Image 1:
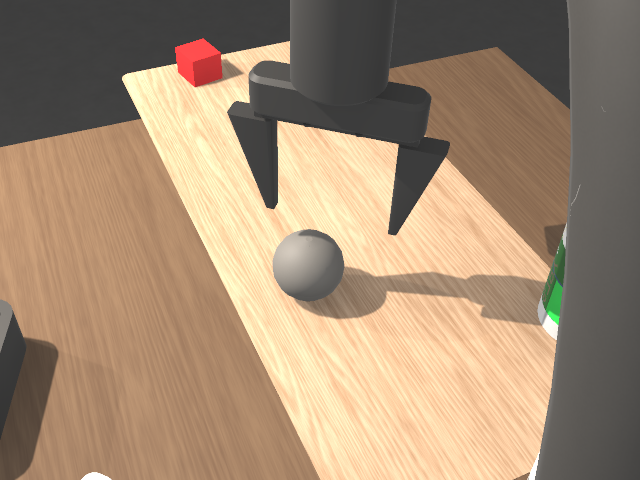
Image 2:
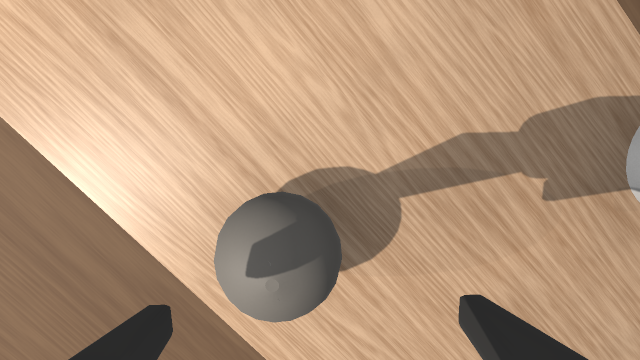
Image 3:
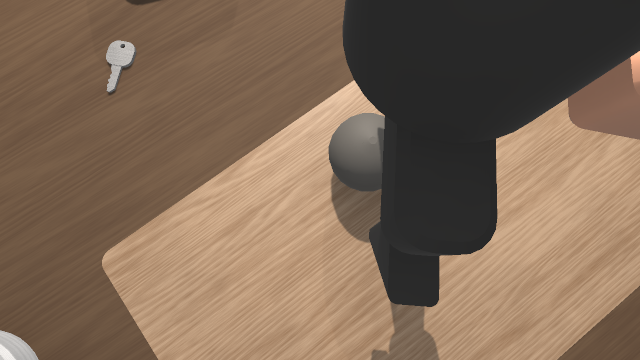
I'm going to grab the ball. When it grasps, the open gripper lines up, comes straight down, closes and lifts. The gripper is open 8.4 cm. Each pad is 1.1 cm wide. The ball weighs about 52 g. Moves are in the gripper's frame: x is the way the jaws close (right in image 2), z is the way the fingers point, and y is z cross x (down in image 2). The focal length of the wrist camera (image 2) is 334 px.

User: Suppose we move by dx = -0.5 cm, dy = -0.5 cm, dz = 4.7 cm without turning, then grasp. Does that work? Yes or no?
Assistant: Yes

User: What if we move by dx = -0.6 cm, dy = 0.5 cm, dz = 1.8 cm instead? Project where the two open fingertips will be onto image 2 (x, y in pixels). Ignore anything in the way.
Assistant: [177, 301] and [418, 294]
